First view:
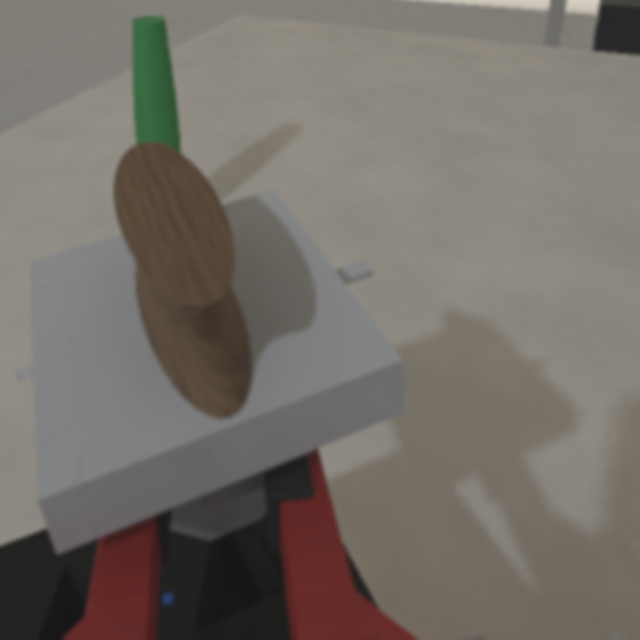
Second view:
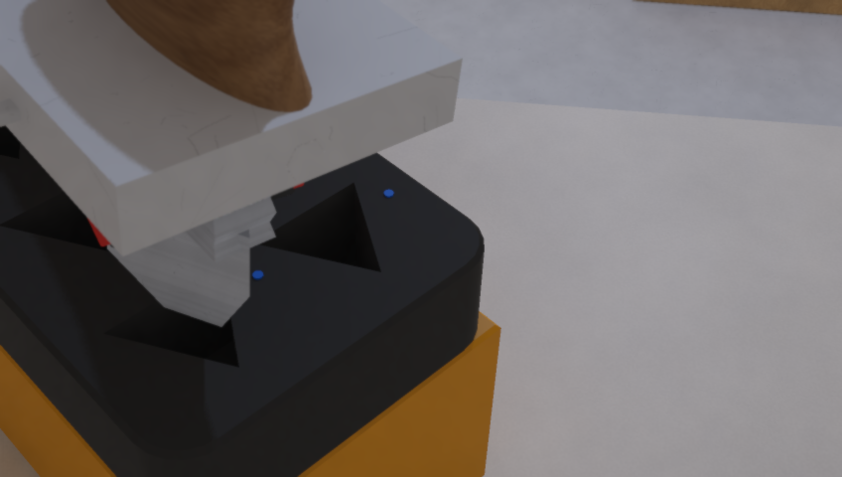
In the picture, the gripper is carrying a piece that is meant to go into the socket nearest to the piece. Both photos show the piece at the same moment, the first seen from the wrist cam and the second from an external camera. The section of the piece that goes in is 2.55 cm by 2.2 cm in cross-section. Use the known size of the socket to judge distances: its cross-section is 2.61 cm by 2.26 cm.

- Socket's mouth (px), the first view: (242, 566)
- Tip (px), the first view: (231, 515)
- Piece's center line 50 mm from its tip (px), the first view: (192, 329)
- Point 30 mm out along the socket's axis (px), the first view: (238, 458)
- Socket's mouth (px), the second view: (188, 319)
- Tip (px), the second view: (201, 305)
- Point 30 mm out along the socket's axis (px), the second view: (165, 197)
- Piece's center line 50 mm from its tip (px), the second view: (193, 56)
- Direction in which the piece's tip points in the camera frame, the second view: [-0.10, 0.76, 0.65]
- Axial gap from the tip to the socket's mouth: 0.8 cm
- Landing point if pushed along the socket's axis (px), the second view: (207, 335)
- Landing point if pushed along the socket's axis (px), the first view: (232, 543)
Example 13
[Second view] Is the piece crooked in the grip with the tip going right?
No
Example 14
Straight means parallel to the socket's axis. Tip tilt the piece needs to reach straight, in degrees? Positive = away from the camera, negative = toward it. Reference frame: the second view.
+2.6°
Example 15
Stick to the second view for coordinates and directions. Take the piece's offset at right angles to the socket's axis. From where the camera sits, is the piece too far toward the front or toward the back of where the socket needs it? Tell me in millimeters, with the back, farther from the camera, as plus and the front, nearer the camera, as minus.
-5 mm
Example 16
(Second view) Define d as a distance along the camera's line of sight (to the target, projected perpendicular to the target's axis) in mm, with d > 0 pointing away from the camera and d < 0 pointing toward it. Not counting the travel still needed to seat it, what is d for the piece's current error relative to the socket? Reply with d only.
-5
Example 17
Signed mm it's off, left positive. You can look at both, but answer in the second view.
-3 mm
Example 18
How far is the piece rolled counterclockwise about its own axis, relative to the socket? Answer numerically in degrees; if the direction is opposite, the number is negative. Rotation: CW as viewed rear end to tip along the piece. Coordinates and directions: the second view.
-3.9
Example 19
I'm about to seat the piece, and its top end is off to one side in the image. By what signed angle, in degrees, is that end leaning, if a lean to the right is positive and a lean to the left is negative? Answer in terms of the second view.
5.7°
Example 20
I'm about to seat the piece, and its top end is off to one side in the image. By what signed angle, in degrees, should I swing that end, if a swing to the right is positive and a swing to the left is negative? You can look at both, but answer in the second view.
-5.7°
